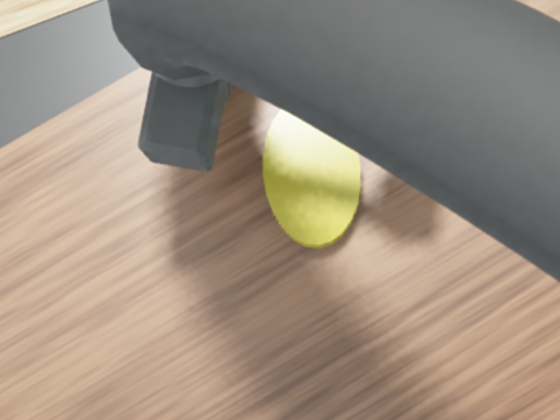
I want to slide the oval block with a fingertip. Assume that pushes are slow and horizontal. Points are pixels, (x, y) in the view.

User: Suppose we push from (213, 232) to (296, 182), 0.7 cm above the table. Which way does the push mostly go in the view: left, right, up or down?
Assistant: right

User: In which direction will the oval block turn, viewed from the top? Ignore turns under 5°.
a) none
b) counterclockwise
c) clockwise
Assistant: a
